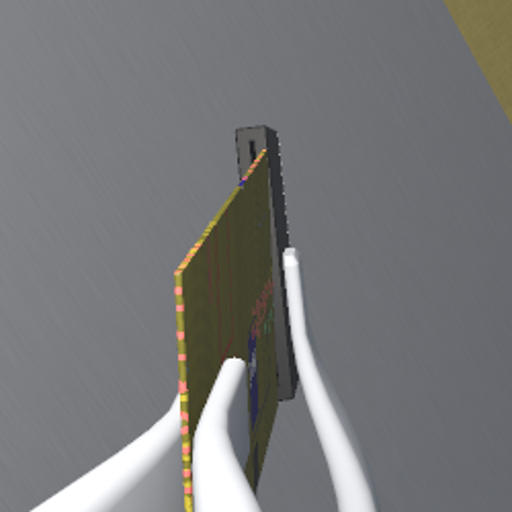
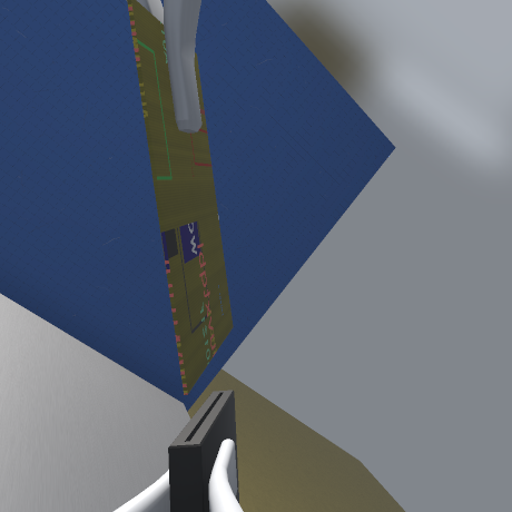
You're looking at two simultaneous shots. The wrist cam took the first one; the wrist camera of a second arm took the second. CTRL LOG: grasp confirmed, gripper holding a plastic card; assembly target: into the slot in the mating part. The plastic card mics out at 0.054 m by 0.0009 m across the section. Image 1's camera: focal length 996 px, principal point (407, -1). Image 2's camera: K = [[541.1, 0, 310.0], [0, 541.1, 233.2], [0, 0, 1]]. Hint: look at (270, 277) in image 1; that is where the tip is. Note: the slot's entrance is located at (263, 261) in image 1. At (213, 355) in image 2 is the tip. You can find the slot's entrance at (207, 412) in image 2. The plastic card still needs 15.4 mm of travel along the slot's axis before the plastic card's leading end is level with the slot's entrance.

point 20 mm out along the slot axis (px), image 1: (255, 270)
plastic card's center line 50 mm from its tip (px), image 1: (233, 374)
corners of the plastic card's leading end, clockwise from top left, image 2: (229, 329), (232, 328), (189, 392), (185, 393)
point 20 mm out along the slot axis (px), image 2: (204, 338)
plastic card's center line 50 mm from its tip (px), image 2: (187, 171)
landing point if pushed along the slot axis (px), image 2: (215, 413)
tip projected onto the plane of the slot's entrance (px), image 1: (276, 270)
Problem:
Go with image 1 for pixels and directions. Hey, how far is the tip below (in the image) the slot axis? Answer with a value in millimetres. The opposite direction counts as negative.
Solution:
2
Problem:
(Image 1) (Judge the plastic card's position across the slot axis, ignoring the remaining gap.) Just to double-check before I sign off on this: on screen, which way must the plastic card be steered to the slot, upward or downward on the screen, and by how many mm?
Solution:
Upward, 2 mm
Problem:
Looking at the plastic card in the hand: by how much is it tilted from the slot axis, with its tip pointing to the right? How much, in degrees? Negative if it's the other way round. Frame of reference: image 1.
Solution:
2
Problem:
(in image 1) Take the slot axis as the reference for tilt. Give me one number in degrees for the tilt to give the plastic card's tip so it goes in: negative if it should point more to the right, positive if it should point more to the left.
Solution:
+2°
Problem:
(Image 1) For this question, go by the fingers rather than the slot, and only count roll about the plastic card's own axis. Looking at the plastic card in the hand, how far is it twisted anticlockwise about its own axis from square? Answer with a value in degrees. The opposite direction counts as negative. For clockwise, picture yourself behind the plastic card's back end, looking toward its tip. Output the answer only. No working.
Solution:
0
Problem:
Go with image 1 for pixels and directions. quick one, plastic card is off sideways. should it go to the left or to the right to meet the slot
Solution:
to the left
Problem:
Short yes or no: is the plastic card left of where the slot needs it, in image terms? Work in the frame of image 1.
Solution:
No
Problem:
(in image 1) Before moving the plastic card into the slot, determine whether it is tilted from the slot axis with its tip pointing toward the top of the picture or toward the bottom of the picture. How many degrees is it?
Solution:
up, 11°
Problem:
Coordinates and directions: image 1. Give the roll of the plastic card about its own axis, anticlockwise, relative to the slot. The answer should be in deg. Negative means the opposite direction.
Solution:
-5
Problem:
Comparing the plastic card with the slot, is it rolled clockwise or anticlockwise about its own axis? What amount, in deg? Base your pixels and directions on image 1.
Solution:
clockwise, 5°
